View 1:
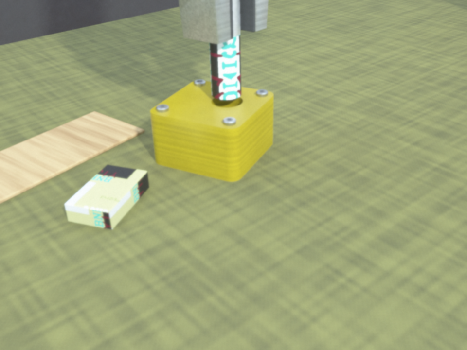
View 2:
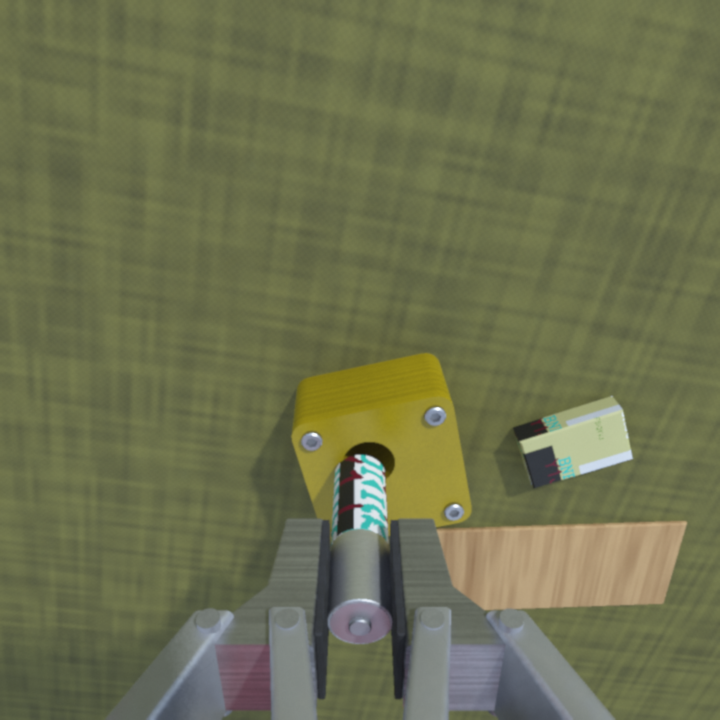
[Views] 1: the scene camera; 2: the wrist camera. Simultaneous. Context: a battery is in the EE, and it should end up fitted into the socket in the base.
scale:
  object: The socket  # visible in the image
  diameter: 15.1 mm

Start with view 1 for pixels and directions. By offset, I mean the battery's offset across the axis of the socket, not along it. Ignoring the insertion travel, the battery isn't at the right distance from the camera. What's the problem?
It's too far from the camera.

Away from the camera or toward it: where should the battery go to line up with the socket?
Toward it

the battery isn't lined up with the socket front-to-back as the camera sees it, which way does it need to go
forward, toward the camera

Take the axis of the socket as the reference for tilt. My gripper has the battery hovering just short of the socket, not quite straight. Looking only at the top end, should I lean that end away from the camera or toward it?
Toward the camera.

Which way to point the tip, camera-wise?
Away from the camera.

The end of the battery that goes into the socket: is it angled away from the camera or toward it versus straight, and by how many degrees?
Toward the camera, 3°
